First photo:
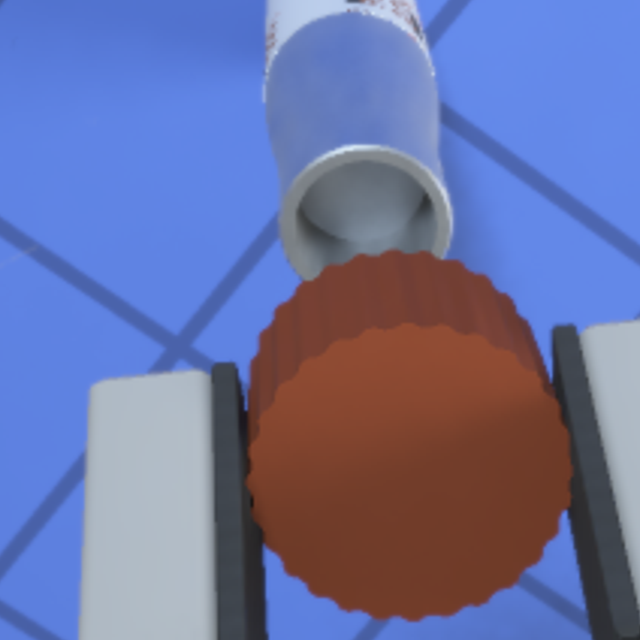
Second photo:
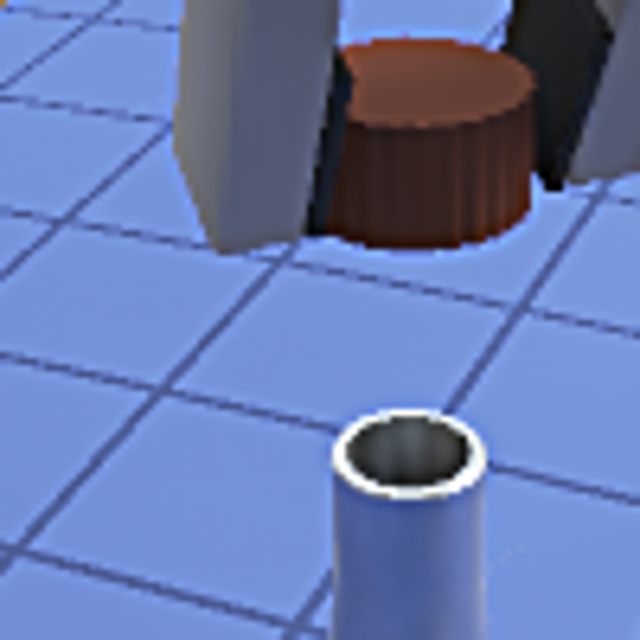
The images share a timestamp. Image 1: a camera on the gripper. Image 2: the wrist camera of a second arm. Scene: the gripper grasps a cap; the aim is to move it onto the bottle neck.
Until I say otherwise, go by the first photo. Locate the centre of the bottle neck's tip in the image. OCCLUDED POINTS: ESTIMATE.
(365, 227)
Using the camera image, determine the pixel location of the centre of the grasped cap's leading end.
(395, 388)
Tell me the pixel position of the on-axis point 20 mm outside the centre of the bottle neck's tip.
(375, 315)
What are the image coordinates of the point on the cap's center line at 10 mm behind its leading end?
(406, 447)
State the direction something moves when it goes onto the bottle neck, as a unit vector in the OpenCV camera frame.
[-0.01, -0.24, 0.97]
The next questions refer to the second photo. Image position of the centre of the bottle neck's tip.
(408, 451)
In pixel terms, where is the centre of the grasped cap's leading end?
(414, 200)
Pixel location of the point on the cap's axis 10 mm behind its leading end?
(413, 116)
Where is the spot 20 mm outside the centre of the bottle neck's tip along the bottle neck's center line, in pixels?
(406, 307)
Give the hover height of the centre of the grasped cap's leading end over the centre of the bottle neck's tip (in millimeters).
34 mm
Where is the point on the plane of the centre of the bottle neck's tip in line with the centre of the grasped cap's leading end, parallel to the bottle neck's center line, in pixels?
(416, 450)
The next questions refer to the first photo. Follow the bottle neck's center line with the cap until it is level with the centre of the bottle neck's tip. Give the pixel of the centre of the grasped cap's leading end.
(375, 227)
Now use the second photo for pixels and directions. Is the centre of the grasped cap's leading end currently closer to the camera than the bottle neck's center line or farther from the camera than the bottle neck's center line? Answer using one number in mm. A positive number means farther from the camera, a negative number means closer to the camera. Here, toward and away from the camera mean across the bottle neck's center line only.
0
